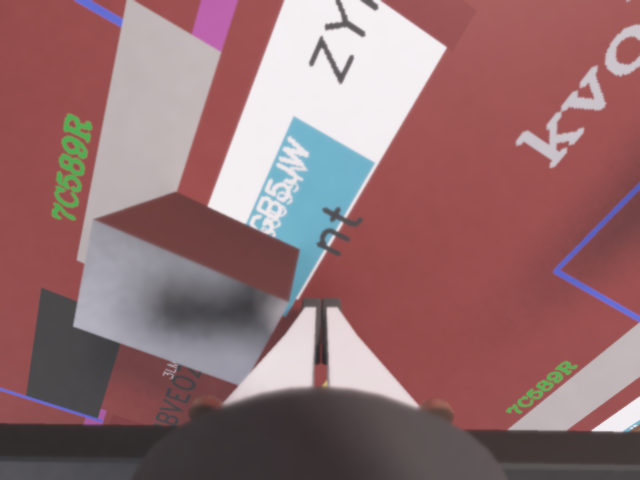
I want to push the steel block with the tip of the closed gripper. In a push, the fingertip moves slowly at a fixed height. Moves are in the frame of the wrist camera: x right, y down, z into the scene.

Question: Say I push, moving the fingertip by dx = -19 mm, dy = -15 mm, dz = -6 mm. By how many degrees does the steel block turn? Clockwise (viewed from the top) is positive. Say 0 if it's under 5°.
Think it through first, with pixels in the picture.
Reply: The push goes from (321, 307) to (264, 267).
In the picture, it goes mostly left.
The center of mass is at (206, 281). Projected to the push's height, it's at (220, 264).
The push's line passes above the center of mass.
Pushing left, above the center of mass, turns it counterclockwise.
Answer: -23
